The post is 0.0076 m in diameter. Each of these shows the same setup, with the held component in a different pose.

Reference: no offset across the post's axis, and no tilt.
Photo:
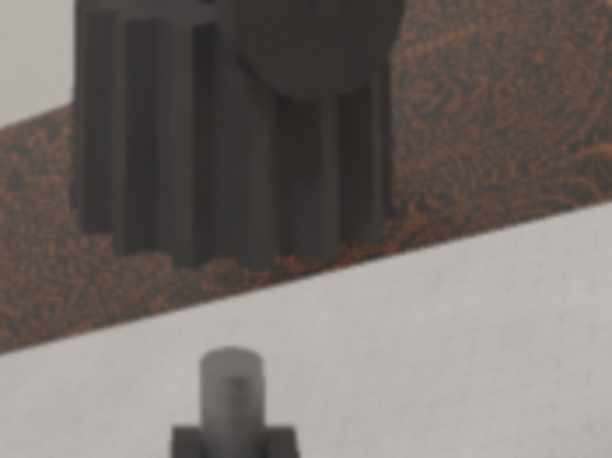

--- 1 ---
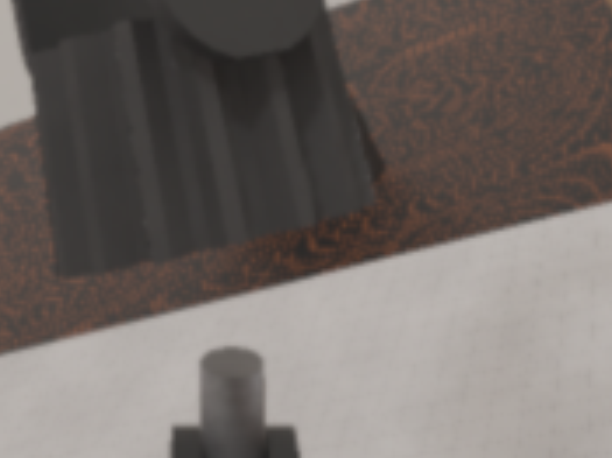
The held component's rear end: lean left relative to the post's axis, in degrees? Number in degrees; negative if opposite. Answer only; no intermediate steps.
12

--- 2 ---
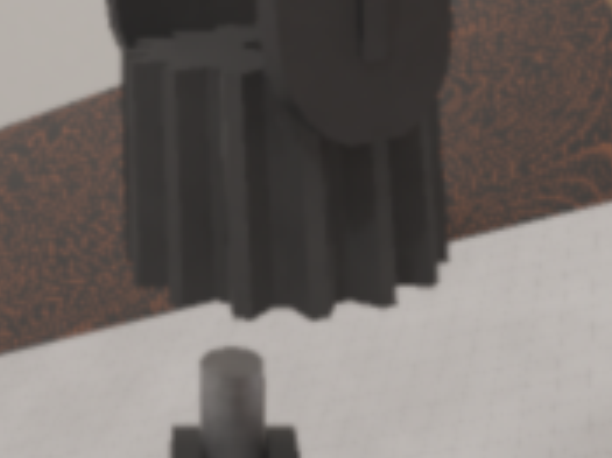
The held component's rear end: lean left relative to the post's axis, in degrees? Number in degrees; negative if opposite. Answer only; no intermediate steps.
2

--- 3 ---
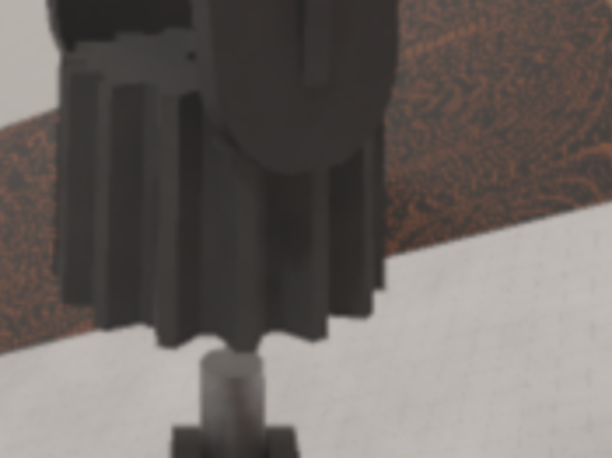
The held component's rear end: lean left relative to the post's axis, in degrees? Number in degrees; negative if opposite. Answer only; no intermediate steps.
-1

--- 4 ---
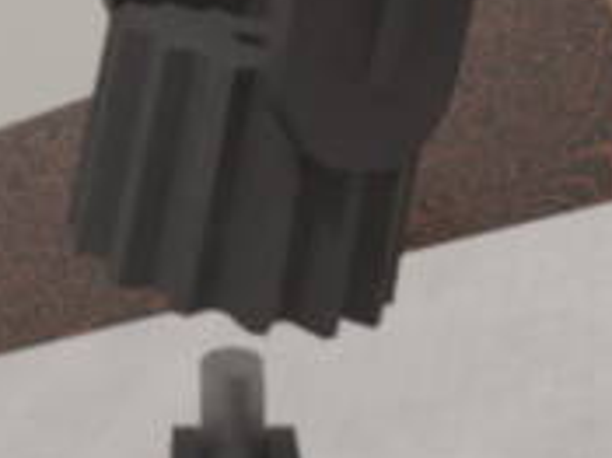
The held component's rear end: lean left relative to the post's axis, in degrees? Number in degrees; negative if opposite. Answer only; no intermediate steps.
-12
